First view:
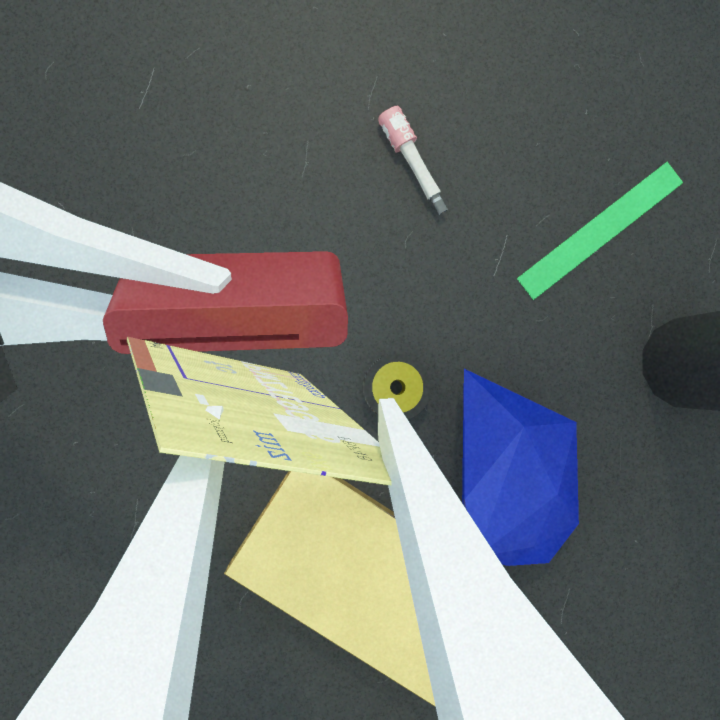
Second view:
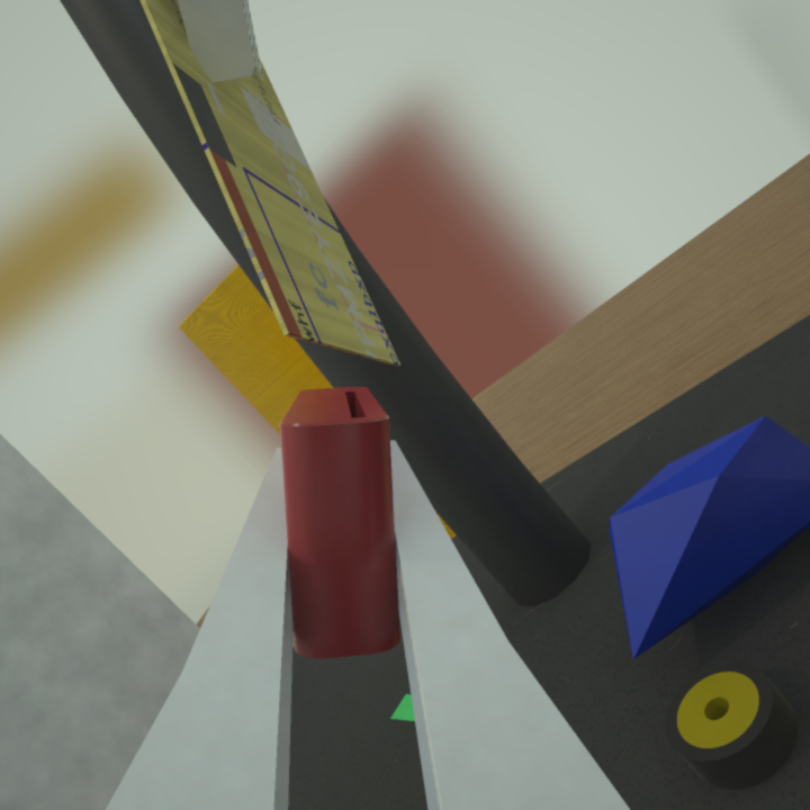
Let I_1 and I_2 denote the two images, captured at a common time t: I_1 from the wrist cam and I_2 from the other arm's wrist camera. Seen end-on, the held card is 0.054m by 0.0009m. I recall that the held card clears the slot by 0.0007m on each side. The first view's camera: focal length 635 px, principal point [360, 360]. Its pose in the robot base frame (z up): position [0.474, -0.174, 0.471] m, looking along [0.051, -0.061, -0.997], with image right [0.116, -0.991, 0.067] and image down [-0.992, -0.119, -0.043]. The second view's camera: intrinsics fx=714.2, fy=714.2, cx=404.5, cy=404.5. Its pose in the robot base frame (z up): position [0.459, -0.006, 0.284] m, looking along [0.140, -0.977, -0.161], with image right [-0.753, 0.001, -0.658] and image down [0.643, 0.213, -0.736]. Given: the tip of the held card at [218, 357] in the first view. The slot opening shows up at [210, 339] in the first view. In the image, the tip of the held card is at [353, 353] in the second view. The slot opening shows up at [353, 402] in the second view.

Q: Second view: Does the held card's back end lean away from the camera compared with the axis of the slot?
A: Yes
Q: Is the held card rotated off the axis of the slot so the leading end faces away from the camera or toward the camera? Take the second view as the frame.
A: Toward
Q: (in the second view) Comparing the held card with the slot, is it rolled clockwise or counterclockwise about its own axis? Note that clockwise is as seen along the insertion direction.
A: Clockwise
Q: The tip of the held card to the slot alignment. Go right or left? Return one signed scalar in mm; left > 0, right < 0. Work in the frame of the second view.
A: 0
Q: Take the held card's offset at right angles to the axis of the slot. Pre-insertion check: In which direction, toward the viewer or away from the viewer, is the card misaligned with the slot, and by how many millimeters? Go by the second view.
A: Away from the viewer, 3 mm
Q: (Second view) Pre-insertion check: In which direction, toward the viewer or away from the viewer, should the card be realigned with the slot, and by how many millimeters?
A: Toward the viewer, 3 mm
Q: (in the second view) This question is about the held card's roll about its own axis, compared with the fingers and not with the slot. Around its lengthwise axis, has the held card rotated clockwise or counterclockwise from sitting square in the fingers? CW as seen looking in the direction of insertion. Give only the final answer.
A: Clockwise
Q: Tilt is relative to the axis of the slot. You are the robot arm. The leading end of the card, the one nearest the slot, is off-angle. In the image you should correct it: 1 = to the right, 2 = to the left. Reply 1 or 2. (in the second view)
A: 2
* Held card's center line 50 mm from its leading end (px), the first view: [259, 409]
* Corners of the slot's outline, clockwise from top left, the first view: [120, 339], [298, 333], [298, 339], [121, 345]
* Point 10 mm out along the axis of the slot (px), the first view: [207, 358]
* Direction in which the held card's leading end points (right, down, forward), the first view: [-0.39, -0.25, 0.89]
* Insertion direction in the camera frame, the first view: [-0.10, -0.59, 0.80]
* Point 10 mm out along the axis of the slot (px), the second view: [350, 349]
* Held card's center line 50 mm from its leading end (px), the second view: [257, 138]
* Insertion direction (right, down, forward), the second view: [0.05, 0.99, 0.10]
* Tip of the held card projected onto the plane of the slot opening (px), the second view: [355, 400]
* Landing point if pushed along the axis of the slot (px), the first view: [221, 340]
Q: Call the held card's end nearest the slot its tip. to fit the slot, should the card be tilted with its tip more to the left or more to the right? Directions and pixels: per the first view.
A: right
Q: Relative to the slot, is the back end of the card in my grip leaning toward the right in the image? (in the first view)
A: Yes
